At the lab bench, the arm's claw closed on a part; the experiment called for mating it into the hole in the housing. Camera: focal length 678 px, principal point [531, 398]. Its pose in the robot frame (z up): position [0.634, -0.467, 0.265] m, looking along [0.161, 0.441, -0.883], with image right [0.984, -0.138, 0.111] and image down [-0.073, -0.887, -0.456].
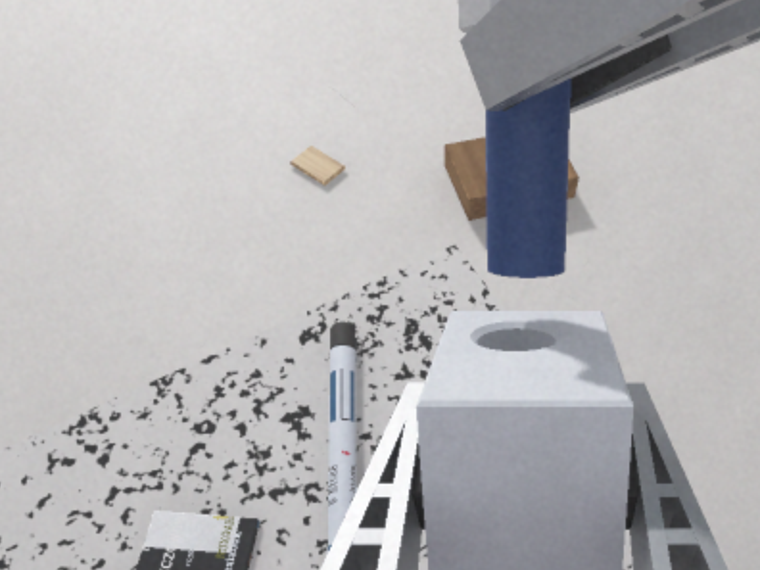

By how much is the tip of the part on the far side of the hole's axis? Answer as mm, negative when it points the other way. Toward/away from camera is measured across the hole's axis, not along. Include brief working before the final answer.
Tip at [526, 269], hole at [516, 335]
Gap along the axis ≈ 9.7 mm
Pushed straight in, it lands at [526, 325]
Its miss has a component of 10.2 px farther from the camera
Scale that way ≈ 1.88 px/mm
Offset = 10.2 / 1.88 = 5.4 mm
Answer: +5.4
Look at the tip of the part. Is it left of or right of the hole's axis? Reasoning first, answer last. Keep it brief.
Tip at [526, 269], hole at [516, 335]
Gap along the axis ≈ 9.7 mm
Pushed straight in, it lands at [526, 325]
Its miss has a component of 10.0 px right
Scale that way ≈ 5.86 px/mm
Offset = 10.0 / 5.86 = 1.7 mm
Answer: Right
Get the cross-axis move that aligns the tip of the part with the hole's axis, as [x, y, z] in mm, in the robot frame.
[-2.6, -4.0, 3.2]
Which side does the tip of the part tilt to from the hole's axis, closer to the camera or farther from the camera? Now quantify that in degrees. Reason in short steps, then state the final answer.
If it were straight, the part would be seen about 76° from end-on
It's seen about 79° from end-on
Its tail end leans 79 - 76 = 3° farther from the camera, so its tip points closer to the camera
Answer: Closer, 3°
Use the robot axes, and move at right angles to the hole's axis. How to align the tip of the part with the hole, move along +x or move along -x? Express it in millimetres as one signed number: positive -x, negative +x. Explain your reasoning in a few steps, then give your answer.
Move right ≈ -1.7 mm, along [0.99, -0.13, 0.10]
Move farther from the camera ≈ -5.4 mm, along [0.16, 0.77, -0.62]
x: -1.7 × 0.99 + -5.4 × 0.16 = -2.5 mm
Answer: +2.5
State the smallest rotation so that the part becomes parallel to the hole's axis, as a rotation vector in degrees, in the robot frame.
[2, -1, 1]
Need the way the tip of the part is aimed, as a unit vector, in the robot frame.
[-0.02, -0.65, -0.76]
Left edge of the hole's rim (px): [476, 335]
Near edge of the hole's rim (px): [516, 349]
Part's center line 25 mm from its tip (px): [527, 108]
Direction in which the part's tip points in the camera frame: [-0.01, 0.93, 0.38]
